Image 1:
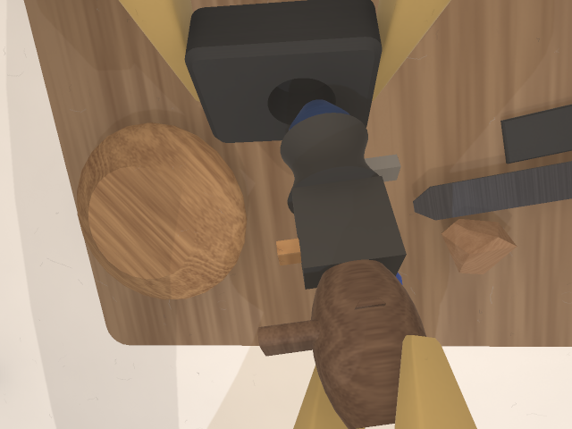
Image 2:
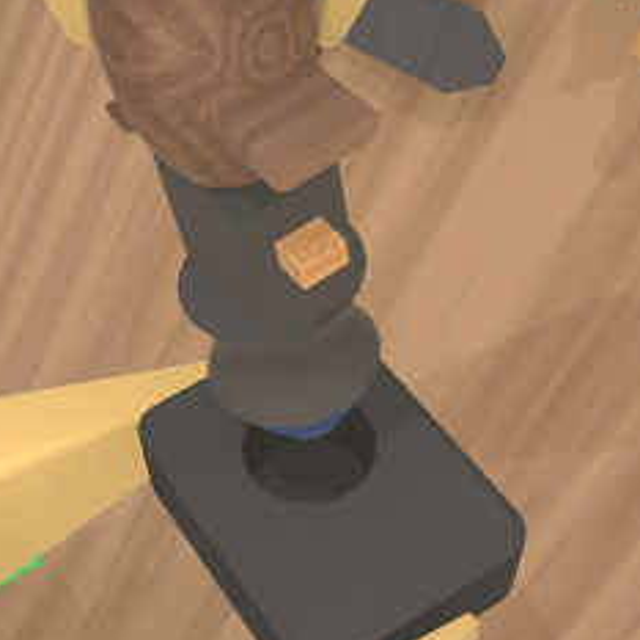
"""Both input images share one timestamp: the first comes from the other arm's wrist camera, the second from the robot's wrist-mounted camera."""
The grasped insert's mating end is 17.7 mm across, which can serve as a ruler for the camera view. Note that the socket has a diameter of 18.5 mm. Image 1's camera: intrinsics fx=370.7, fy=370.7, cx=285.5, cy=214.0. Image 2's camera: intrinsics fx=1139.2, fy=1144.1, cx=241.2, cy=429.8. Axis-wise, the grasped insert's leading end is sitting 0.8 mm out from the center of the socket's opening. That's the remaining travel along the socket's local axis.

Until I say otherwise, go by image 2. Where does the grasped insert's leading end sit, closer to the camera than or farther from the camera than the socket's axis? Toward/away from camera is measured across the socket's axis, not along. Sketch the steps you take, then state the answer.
Image 2: tip at x=308, y=413, socket at x=309, y=445
Image 1: tip at x=316, y=112, socket at x=301, y=104
Let g be the gap along the axis, d the offset away from image 2's camera, and s the offset to the right in image 2
s ≈ 0.1 mm
In image 2 it looks 4.4 mm out along the axis: 0.54 g + 0.84 d = 4.4
In image 1 it looks 4.0 mm across the axis (right is positive): 0.85 d - 0.53 s = 4.0
Solving: g = 0.7 mm, d = 4.8 mm
Answer: farther

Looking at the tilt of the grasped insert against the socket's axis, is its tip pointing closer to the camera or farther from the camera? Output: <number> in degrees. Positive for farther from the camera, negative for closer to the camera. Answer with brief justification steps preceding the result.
Tip at x=308, y=413
50 mm back along its center line: x=232, y=128
If it were straight, that would be at x=297, y=136
The difference has a component of 16.0 px farther from the camera
At about 6.69 px/mm, that's 16.0 / 6.69 = 2.4 mm
Its tail end leans asin(2.4 / 50) = 3° that way, so its tip points closer to the camera
Answer: -3

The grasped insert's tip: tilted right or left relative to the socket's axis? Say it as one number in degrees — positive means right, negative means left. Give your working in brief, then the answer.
Tip at x=308, y=413
50 mm back along its center line: x=232, y=128
If it were straight, that would be at x=297, y=136
The difference has a component of 65.7 px left
At about 9.68 px/mm, that's 65.7 / 9.68 = 6.8 mm
Its tail end leans asin(6.8 / 50) = 8° that way, so its tip points right
Answer: 8
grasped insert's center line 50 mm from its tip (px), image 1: x=354, y=283
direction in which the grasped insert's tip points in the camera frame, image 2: [0.21, 0.58, 0.79]
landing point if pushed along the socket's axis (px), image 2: x=308, y=416
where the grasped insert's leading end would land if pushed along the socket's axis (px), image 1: x=316, y=109

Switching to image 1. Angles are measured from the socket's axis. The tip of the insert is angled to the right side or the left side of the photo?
It is angled to the left side.

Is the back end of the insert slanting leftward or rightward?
It slants rightward.

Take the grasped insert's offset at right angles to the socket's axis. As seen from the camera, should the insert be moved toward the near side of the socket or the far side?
near

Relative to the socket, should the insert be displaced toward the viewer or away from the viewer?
Toward the viewer
